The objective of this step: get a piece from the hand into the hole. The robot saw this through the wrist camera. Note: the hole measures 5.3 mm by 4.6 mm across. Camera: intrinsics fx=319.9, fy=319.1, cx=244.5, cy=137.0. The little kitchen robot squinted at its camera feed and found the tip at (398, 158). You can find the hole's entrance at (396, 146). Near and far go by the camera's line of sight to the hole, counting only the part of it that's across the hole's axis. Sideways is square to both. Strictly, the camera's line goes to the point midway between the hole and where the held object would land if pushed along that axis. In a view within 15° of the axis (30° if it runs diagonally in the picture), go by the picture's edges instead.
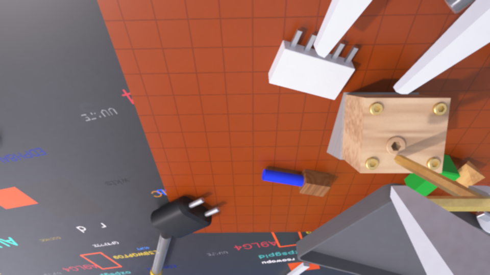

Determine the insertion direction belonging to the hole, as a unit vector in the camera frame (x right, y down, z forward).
[0.00, -0.19, 0.98]

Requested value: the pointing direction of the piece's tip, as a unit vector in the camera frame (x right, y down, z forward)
[0.00, -0.19, 0.98]

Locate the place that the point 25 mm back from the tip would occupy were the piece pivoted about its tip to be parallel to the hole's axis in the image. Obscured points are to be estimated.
(425, 173)

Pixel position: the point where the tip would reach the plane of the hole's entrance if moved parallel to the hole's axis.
(395, 157)

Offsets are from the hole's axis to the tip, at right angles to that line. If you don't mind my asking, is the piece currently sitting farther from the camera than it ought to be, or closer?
farther

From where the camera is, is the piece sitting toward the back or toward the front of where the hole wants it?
back
